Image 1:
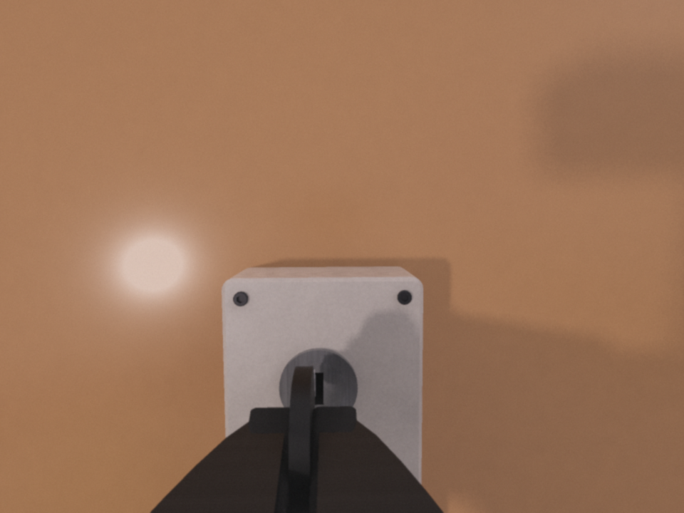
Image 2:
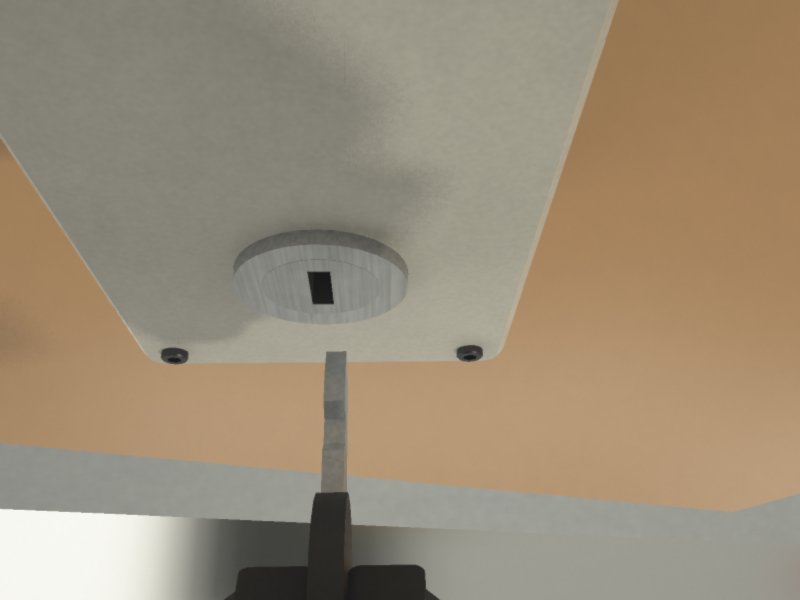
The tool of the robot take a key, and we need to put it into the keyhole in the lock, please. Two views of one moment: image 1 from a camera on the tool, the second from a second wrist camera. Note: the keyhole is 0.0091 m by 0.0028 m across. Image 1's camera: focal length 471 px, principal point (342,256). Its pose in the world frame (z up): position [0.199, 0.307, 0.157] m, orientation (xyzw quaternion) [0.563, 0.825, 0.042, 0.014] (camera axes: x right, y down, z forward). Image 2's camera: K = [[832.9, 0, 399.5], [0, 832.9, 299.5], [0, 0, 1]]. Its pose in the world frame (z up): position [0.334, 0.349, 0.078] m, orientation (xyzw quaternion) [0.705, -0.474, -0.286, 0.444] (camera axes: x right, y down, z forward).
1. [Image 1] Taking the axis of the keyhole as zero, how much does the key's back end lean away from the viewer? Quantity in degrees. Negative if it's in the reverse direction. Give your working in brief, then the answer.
If it were straight, the key would be seen about 20° from end-on
It's seen about 20° from end-on
Its back end leans 20 - 20 = 0°
Answer: 0

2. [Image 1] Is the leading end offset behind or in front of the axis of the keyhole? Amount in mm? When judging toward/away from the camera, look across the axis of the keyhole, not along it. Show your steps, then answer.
Image 1: leading end at (310,382), keyhole at (318,388)
Image 2: leading end at (336,355), keyhole at (321,288)
Let g be the gap along the axis, d the offset away from image 1's camera, and s the offset to the right in image 1
s ≈ -2.3 mm
In image 1 it looks -1.5 mm out along the axis: 0.35 g + 0.94 d + 0.02 s = -1.5
In image 2 it looks 8.4 mm out along the axis: 0.89 g - 0.45 d - 0.01 s = 8.4
Solving: g = 7.3 mm, d = -4.3 mm
Answer: in front, 4.3 mm

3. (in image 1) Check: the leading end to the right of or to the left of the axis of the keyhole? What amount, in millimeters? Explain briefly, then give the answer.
Leading end at (310,382), keyhole at (318,388)
Gap along the axis ≈ 7.2 mm
Pushed straight in, it lands at (311,373)
Its miss has a component of 8.3 px to the left
Scale that way ≈ 3.63 px/mm
Offset = 8.3 / 3.63 = 2.3 mm
Answer: left, 2.3 mm
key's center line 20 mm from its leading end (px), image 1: (306,414)
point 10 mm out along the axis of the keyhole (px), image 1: (317,403)
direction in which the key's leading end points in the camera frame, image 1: [-0.02, -0.08, 1.00]
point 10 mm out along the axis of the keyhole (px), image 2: (319,362)
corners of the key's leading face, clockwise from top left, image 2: (326,351), (346,351), (347,359), (327,359)
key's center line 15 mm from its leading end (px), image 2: (334,473)
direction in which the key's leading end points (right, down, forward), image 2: [-0.02, -0.90, 0.44]
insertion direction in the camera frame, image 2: [-0.02, -0.90, 0.44]
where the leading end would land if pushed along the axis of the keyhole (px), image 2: (337,303)

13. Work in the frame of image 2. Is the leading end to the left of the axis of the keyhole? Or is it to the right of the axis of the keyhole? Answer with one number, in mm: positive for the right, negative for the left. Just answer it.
2.2

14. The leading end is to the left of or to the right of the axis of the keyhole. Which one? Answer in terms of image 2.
right
